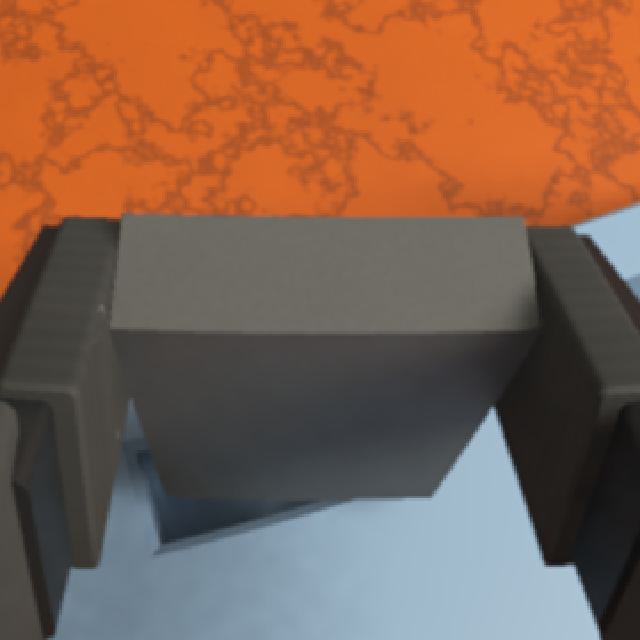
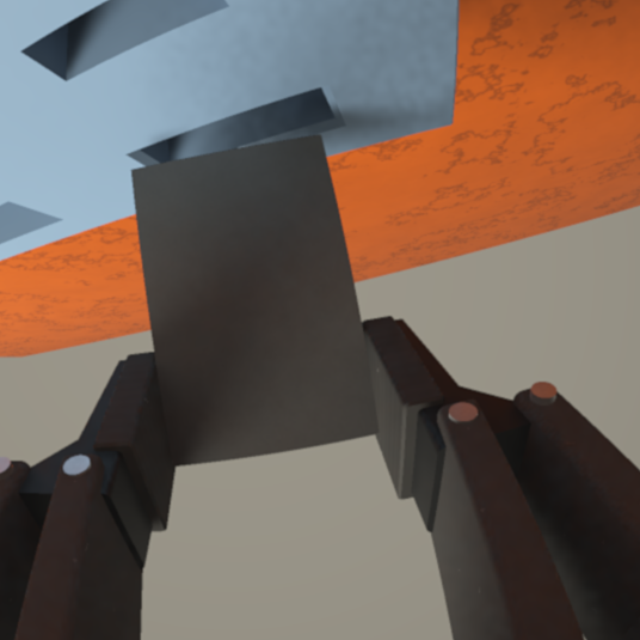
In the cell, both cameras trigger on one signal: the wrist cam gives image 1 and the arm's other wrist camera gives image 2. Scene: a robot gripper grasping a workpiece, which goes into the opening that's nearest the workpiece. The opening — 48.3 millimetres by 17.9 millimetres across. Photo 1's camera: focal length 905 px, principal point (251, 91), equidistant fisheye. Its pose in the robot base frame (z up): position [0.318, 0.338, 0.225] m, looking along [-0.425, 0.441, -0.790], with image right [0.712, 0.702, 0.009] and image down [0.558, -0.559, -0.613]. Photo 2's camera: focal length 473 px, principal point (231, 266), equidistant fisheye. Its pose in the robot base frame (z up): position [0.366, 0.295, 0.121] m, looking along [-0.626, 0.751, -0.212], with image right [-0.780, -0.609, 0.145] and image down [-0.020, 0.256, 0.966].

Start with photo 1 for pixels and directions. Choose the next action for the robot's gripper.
Swing the workpiece's tail end 2.5° toward the bottom of the picture, pivoting on its tip. Roll it 17.6° counterclockwise, as seen from its tail end. Move the workpiece 3.2 mm left and 1.8 mm toward the top of the picture. Then guide it straight in.
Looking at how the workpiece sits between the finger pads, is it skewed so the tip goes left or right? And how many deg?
right, 1.2°
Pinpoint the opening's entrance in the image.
(279, 461)
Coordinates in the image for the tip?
(299, 461)
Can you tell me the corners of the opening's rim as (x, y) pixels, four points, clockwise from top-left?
(134, 449), (389, 379), (423, 466), (159, 543)
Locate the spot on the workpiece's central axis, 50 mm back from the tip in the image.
(317, 341)
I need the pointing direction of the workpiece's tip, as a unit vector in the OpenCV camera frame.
[0.00, 0.65, 0.76]
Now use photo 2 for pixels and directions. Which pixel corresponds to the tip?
(228, 161)
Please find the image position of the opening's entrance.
(237, 137)
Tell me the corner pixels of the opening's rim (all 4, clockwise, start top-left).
(136, 154), (322, 91), (337, 124), (171, 175)
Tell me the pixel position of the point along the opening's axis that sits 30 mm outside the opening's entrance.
(256, 253)
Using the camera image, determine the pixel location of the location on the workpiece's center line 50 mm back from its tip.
(263, 371)
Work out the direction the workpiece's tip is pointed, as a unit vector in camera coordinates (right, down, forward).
[-0.16, -0.97, 0.17]
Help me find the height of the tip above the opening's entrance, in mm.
6.9 mm
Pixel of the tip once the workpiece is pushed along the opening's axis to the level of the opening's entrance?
(224, 136)
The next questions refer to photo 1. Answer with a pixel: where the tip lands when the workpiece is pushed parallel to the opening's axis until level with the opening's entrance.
(297, 470)
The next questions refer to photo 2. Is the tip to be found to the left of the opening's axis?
yes
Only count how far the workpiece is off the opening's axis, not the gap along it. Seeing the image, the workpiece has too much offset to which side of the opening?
The left
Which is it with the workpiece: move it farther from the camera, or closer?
Move it farther from the camera, 1.7 mm.
